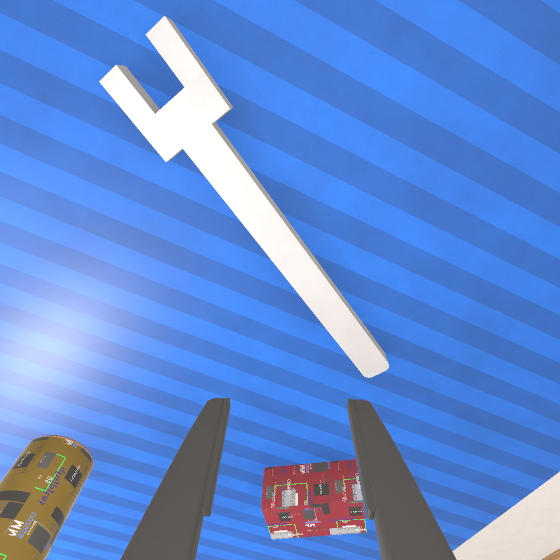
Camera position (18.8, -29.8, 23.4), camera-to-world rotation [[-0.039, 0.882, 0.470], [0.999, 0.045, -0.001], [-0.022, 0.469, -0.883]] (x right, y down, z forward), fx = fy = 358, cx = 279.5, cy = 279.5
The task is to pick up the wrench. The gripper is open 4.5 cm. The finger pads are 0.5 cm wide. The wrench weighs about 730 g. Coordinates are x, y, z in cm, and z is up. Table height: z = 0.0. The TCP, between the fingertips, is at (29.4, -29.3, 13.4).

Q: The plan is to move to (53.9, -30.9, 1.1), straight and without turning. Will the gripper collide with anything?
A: Yes

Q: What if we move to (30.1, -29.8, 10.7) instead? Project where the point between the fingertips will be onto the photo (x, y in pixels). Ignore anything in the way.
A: (277, 367)

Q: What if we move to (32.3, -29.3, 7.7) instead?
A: (286, 360)
